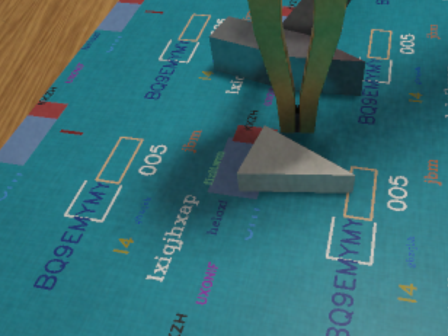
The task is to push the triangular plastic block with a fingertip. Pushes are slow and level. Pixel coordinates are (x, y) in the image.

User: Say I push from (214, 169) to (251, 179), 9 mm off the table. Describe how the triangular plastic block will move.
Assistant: It slides, and turns counterclockwise by about 25° (seen from above).

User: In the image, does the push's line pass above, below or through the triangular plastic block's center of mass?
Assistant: Below it

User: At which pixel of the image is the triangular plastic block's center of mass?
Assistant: (284, 166)

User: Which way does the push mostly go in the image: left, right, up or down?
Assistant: right
